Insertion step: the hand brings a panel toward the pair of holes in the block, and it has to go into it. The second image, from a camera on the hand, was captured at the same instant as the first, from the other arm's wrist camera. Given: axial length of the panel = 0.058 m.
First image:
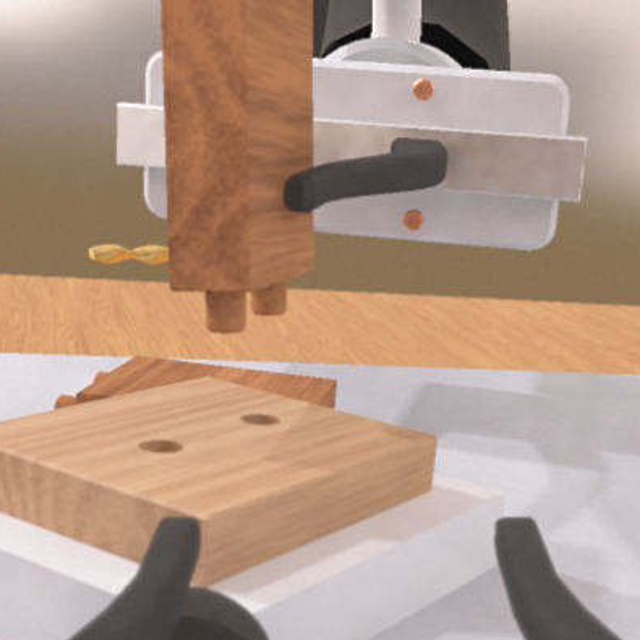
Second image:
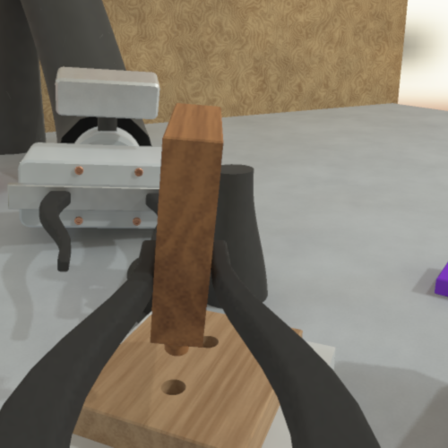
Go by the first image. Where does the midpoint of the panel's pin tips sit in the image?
[248, 322]
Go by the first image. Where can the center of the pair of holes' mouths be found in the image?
[213, 432]
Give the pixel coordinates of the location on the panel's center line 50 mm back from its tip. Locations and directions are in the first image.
[243, 5]
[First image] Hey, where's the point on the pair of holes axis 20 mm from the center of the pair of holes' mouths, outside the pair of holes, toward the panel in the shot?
[220, 312]
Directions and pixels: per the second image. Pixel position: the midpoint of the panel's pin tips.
[179, 322]
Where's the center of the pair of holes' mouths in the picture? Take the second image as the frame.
[191, 362]
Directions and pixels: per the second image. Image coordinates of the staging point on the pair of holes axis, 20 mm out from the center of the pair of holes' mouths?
[190, 303]
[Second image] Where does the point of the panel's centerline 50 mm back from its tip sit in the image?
[193, 149]
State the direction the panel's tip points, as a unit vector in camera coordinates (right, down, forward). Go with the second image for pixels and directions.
[-0.08, 0.93, 0.35]
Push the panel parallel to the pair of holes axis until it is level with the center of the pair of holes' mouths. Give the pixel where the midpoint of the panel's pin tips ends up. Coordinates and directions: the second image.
[180, 376]
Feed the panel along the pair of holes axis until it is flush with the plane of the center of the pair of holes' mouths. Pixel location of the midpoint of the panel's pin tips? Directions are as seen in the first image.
[242, 424]
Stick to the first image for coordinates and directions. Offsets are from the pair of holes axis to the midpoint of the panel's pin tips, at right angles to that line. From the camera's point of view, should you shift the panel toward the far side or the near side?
The near side
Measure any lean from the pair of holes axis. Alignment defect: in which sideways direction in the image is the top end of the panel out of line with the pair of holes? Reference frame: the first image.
Left
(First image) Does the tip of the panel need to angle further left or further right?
Further left
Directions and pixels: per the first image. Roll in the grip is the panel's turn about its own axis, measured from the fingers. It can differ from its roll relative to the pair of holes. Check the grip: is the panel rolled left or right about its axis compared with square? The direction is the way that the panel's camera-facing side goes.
left
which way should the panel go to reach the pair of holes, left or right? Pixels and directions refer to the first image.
left
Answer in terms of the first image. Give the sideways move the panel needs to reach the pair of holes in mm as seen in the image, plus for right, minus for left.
-5 mm
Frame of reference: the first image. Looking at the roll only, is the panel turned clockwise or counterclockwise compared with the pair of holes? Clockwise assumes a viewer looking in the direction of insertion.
counterclockwise
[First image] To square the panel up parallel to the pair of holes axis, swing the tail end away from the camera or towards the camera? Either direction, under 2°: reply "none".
towards
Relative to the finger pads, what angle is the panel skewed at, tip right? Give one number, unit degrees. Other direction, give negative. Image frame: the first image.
4
